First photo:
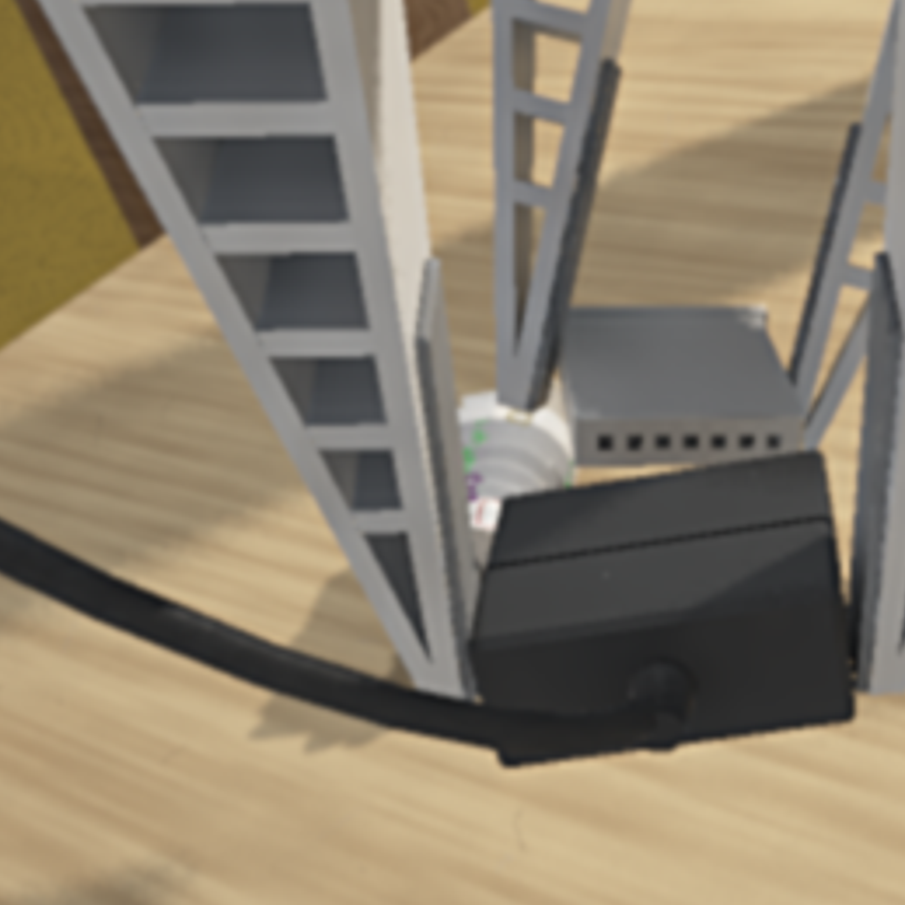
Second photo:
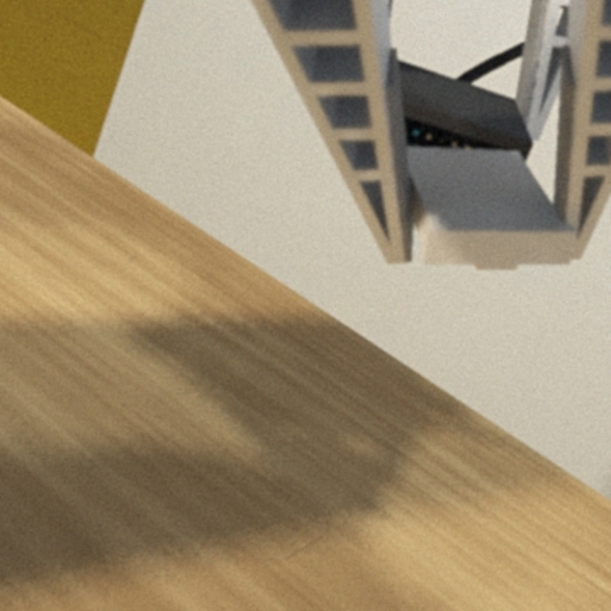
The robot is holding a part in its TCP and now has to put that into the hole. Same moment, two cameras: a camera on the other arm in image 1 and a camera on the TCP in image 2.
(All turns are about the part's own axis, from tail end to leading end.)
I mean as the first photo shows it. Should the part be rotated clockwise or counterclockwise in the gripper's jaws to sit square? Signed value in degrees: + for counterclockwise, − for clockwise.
-10.3
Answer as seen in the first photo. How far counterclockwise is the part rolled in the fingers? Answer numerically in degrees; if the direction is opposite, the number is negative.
10.3
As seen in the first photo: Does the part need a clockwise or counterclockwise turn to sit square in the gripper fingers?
Clockwise
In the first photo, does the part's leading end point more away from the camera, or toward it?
Toward
